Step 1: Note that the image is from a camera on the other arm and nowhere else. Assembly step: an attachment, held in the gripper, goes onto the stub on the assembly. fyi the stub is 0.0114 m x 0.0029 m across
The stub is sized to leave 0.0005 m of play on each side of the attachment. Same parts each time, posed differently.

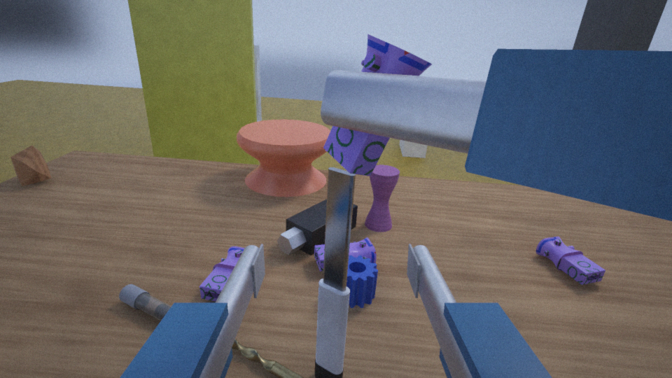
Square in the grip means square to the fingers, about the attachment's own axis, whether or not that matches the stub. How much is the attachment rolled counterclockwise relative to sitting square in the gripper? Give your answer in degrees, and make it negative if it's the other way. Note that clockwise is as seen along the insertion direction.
-11
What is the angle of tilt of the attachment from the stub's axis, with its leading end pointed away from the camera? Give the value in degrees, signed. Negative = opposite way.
-2
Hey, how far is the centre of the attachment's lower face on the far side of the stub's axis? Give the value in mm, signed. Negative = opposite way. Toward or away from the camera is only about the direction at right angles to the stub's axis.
-4.0
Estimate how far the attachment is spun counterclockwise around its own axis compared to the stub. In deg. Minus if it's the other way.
-25
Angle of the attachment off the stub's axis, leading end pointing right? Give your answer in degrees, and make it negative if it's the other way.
-20
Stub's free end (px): (341, 171)
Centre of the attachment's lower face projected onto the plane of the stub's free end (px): (345, 175)
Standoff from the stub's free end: 5.4 mm

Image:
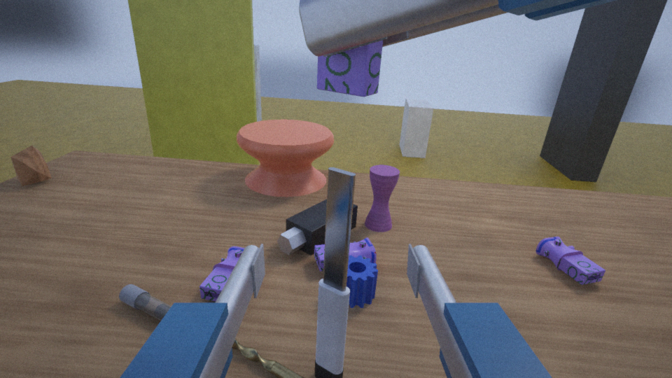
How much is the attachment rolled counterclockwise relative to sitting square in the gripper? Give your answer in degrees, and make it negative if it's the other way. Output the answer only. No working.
0
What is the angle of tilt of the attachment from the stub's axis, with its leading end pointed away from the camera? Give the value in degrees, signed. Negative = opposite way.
0
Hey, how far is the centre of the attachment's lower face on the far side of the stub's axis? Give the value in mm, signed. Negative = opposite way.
0.0
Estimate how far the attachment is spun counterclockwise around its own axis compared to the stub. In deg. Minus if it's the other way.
0
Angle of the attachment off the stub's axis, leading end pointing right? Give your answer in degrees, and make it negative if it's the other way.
0
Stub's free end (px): (341, 171)
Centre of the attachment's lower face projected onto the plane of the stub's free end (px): (341, 171)
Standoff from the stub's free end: 29.4 mm

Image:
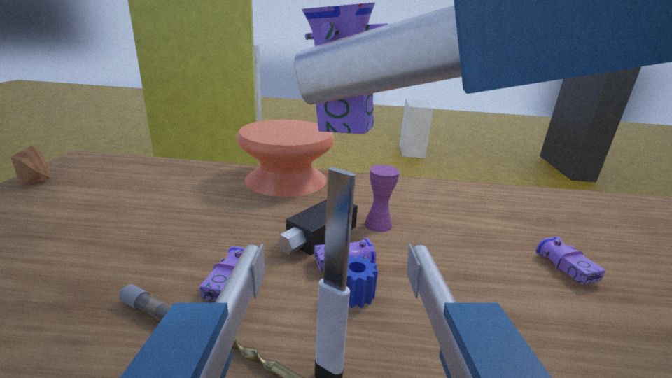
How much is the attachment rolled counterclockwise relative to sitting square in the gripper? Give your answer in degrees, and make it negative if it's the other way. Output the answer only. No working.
+9
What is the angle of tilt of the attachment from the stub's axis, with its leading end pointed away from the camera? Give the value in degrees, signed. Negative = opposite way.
+2
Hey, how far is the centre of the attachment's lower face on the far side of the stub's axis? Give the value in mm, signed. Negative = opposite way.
+6.5
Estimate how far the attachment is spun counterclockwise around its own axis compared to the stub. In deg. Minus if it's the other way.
+9
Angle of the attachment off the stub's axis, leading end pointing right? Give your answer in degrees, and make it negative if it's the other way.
+7
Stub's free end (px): (341, 171)
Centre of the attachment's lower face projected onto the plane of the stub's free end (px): (343, 165)
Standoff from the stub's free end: 14.6 mm

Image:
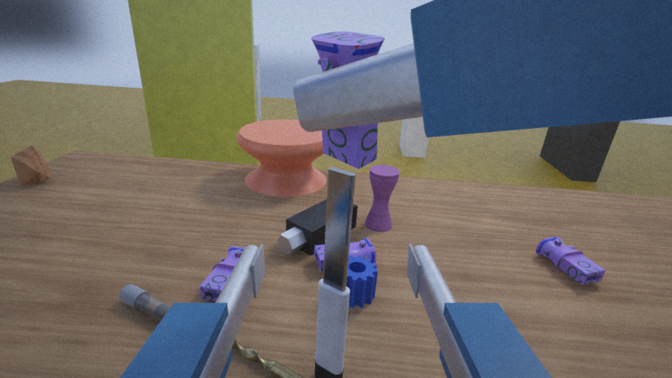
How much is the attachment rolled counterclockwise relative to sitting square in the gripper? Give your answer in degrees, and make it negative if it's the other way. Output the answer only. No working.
0
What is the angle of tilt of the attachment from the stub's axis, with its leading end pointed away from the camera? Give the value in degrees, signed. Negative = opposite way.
+8
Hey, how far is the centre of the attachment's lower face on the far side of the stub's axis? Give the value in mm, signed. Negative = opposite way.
+1.3
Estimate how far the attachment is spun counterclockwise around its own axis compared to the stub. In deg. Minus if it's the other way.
-14
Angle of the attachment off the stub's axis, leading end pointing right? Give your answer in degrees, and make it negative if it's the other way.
+5
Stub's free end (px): (341, 171)
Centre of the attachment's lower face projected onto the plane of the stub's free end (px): (348, 170)
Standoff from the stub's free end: 5.7 mm

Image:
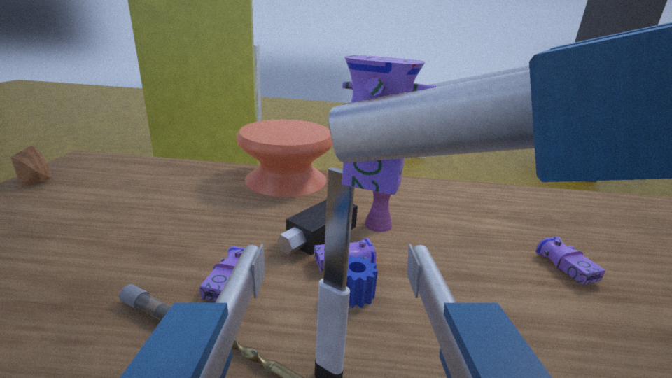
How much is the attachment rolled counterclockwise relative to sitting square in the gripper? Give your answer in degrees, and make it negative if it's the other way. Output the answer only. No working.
+13
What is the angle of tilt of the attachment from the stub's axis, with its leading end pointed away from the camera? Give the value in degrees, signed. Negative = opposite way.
0
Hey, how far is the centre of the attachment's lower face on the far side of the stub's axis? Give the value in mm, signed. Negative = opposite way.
-10.3
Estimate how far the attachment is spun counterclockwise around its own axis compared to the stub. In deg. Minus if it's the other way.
+13
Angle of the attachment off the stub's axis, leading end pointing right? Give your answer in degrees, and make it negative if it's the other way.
0
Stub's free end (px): (341, 171)
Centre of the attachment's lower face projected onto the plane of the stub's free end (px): (371, 185)
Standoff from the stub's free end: 0.1 mm

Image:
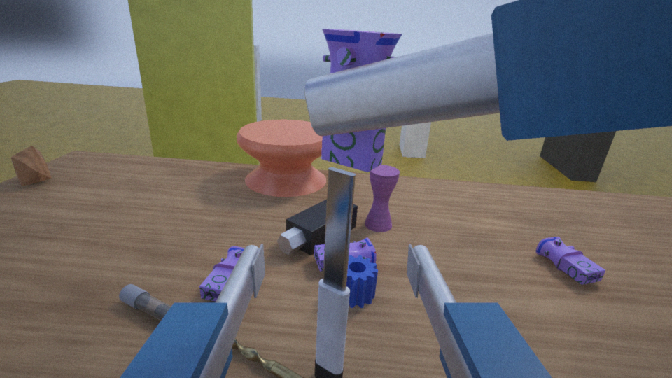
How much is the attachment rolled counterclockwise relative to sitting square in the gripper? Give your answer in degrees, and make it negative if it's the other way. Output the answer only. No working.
0
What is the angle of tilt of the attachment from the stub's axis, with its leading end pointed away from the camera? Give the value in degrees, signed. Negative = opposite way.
0
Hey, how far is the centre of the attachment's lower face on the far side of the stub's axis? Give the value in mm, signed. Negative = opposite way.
-8.7
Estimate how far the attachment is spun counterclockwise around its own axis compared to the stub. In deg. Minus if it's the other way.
-1
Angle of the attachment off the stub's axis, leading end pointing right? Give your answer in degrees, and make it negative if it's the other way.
0
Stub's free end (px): (341, 171)
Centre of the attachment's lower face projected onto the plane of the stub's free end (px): (349, 181)
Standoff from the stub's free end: 7.3 mm
